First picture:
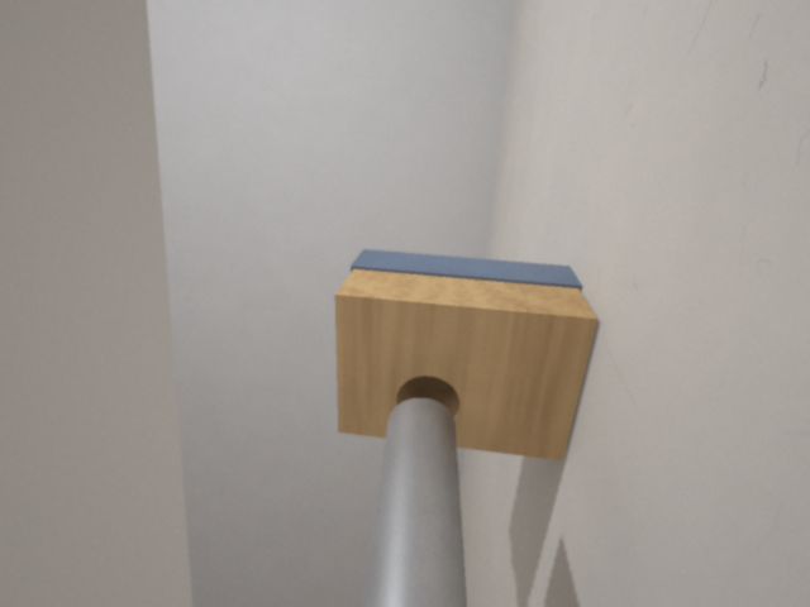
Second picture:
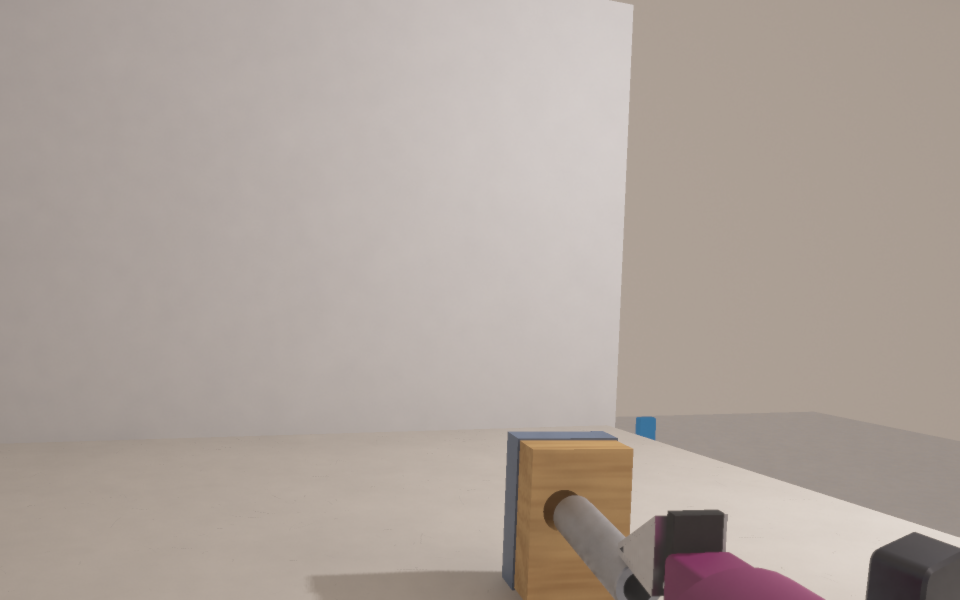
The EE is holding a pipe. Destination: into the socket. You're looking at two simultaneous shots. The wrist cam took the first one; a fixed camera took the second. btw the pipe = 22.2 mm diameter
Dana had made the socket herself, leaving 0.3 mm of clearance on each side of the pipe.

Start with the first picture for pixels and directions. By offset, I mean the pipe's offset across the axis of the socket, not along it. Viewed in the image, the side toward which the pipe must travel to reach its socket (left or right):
Right
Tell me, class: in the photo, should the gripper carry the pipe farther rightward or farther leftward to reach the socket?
It should carry it farther rightward.
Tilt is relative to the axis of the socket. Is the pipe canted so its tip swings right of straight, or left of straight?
Left
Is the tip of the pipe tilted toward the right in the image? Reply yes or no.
no
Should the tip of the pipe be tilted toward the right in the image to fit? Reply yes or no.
yes
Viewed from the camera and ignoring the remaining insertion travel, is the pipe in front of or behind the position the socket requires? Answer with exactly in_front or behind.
in_front
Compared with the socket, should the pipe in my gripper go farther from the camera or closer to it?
It should go farther from the camera.
